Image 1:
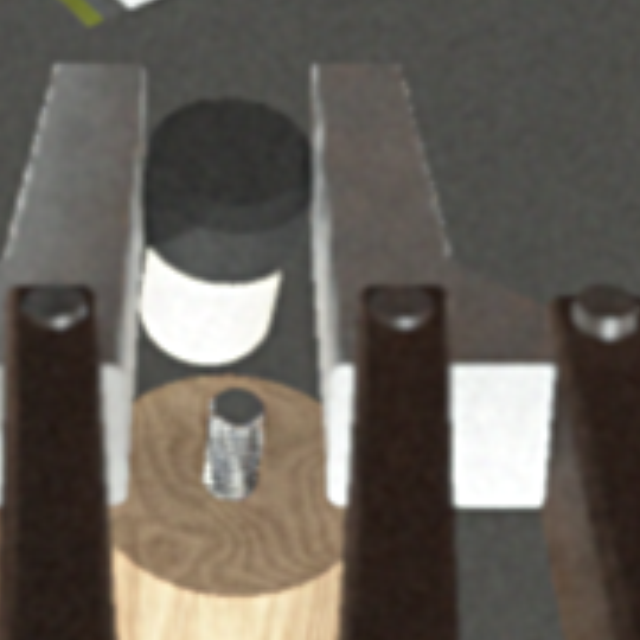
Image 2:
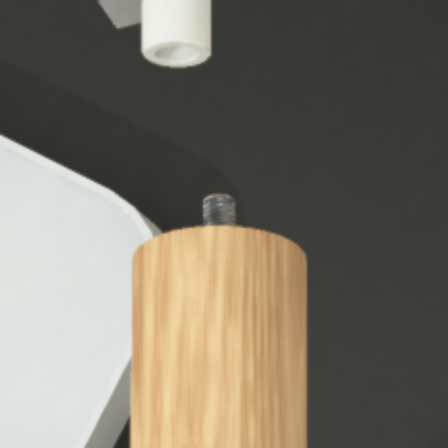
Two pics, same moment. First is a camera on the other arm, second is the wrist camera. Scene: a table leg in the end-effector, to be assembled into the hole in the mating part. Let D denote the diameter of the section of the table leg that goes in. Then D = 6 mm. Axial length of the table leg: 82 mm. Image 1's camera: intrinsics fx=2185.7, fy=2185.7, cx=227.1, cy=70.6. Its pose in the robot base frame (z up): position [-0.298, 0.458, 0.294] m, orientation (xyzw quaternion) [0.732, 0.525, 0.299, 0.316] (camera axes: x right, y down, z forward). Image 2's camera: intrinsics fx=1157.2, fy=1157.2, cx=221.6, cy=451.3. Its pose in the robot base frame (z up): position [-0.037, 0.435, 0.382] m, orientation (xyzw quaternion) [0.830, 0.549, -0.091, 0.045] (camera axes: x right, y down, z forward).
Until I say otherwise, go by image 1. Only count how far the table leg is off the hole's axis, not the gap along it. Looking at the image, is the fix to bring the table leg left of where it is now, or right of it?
The fix is to bring it left.
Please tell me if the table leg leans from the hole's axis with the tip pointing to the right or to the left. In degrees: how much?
Left, 4.8°
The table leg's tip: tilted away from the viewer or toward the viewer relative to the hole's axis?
Away
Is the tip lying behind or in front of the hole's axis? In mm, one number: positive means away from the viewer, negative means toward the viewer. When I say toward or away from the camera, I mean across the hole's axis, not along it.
6.6
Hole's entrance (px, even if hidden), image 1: (204, 310)
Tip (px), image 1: (237, 406)
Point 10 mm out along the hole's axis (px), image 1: (193, 367)
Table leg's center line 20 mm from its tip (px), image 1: (226, 528)
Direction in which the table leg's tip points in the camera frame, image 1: [0.06, -0.77, -0.63]
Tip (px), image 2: (219, 200)
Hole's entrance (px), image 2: (176, 54)
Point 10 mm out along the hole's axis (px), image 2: (176, 109)
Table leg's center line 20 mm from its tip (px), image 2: (219, 305)
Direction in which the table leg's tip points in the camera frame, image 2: [0.00, -0.97, 0.23]
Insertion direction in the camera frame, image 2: [0.00, -1.00, 0.05]
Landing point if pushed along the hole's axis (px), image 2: (219, 62)
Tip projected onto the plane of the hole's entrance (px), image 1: (269, 265)
